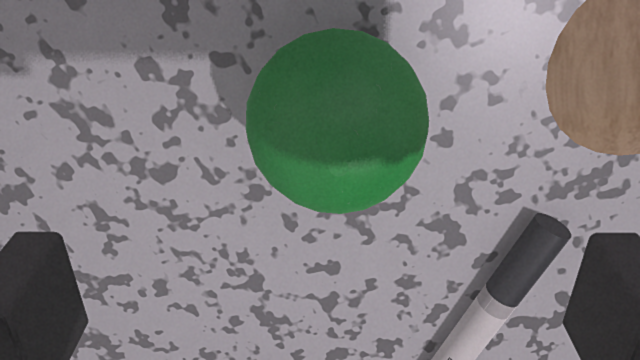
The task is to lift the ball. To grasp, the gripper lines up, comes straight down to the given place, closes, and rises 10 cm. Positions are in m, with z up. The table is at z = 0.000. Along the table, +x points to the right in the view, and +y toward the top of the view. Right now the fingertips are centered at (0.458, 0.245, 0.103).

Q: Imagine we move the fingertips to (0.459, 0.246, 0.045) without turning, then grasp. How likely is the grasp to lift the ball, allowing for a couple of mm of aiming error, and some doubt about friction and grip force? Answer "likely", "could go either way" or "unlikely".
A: could go either way
